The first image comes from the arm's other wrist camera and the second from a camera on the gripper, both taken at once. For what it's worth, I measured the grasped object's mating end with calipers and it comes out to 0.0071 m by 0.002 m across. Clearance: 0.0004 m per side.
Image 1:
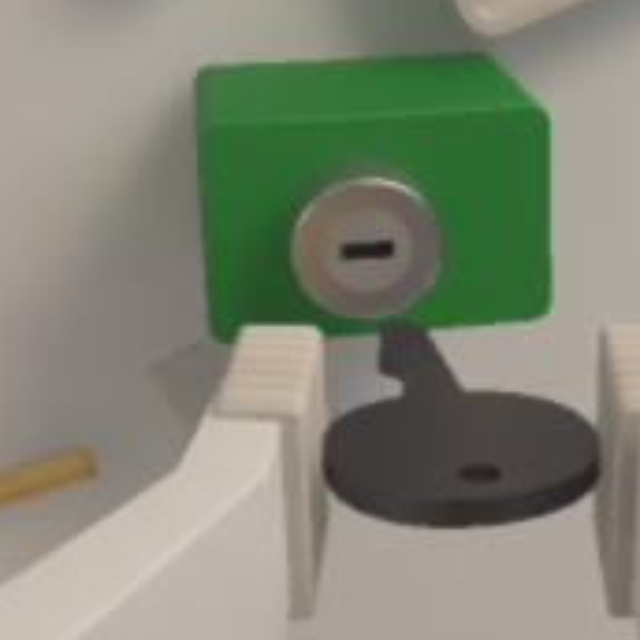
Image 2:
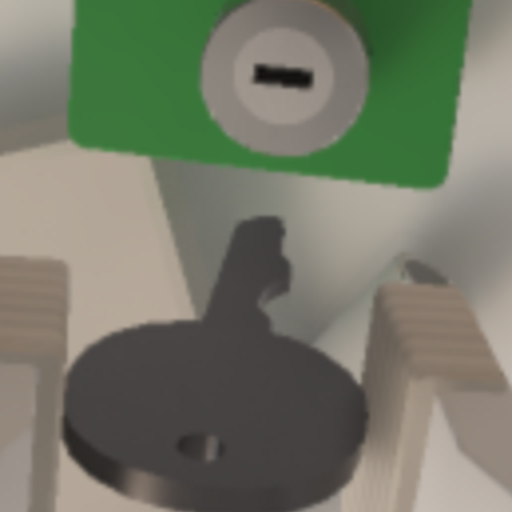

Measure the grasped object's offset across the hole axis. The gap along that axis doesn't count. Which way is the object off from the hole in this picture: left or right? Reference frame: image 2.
right
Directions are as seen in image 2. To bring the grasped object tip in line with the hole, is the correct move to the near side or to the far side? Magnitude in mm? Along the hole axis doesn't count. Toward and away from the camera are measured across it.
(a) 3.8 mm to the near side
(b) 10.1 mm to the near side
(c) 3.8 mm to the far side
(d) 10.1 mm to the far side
a
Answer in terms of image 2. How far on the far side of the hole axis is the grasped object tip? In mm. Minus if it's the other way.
3.8
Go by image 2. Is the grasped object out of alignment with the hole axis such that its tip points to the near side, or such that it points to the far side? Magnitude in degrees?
Near side, 3°
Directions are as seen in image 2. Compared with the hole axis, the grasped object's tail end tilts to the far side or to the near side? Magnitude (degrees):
Far side, 3°
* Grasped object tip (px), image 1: (389, 326)
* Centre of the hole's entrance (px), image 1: (367, 250)
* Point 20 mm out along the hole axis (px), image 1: (385, 298)
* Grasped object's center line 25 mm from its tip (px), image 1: (431, 402)
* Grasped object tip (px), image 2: (272, 224)
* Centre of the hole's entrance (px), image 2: (283, 76)
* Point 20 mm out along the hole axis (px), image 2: (270, 126)
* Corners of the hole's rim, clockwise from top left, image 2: (254, 63), (314, 70), (312, 90), (252, 83)
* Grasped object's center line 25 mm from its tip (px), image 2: (238, 335)
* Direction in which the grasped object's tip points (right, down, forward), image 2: [0.21, -0.39, 0.89]
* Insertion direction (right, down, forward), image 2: [0.17, -0.36, 0.92]
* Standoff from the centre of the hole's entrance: 40.2 mm
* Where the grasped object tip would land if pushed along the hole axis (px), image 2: (296, 108)
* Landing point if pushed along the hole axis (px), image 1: (351, 225)
